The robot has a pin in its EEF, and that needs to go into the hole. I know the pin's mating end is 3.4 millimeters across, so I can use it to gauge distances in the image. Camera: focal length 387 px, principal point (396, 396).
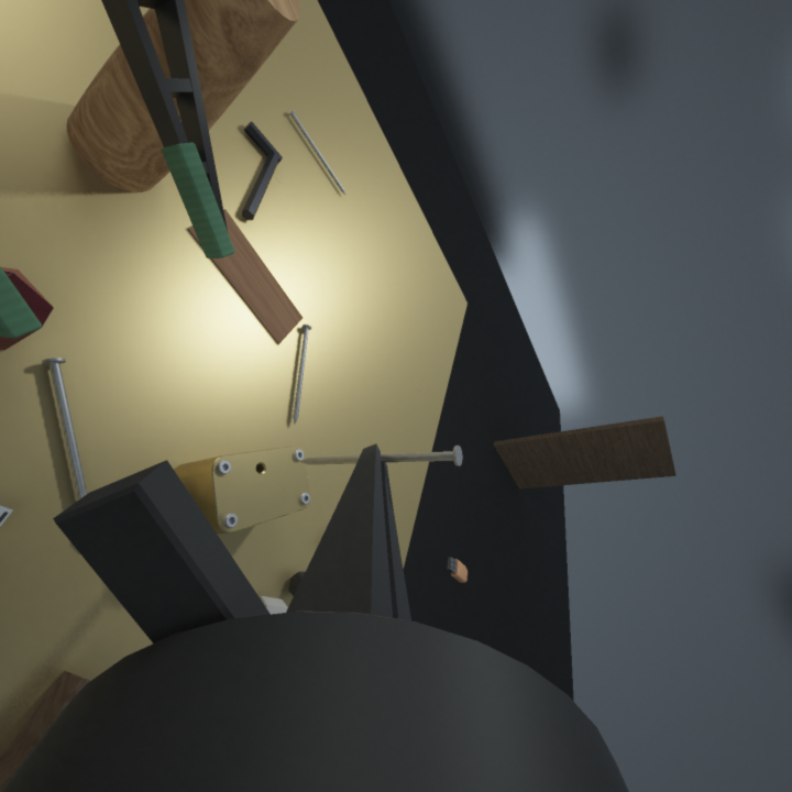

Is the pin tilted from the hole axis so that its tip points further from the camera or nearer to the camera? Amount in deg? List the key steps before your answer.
If it were straight, the pin would be seen about 43° from end-on
It's seen about 48° from end-on
Its back end leans 48 - 43 = 5° further from the camera, so its tip points nearer to the camera
Final answer: 5 deg nearer
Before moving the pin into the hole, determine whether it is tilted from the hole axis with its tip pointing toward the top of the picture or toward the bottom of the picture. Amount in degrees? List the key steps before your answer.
Tip at (300, 461)
50 mm back along its center line: (396, 458)
If it were straight, that would be at (389, 446)
The difference has a component of 12.9 px toward the bottom of the picture
At about 2.55 px/mm, that's 12.9 / 2.55 = 5.1 mm
Its back end leans asin(5.1 / 50) = 6° that way, so its tip points toward the top of the picture
Final answer: 6 deg up
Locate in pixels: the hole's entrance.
(260, 468)
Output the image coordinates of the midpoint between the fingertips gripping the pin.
(375, 455)
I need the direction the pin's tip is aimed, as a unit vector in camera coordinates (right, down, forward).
[-0.88, 0.11, 0.46]
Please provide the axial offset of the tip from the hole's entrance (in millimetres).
26.9
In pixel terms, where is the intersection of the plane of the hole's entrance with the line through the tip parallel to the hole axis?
(262, 468)
